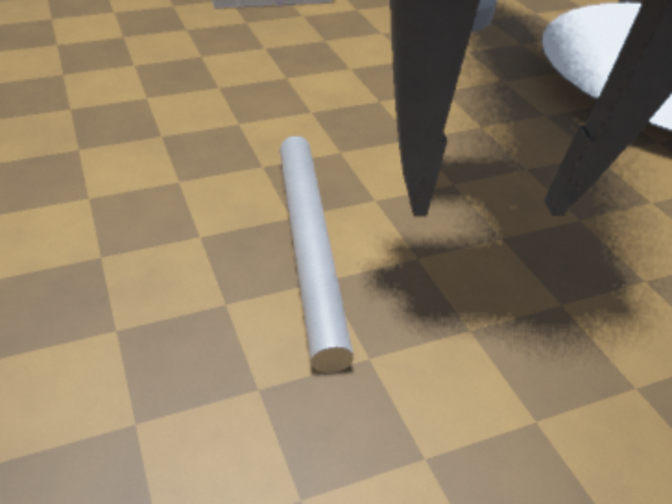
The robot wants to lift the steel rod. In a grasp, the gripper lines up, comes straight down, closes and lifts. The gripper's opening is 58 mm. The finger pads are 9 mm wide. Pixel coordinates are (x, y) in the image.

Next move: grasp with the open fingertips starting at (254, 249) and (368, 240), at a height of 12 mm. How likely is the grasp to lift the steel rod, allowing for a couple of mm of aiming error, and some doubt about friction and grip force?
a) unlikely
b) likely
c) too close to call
c
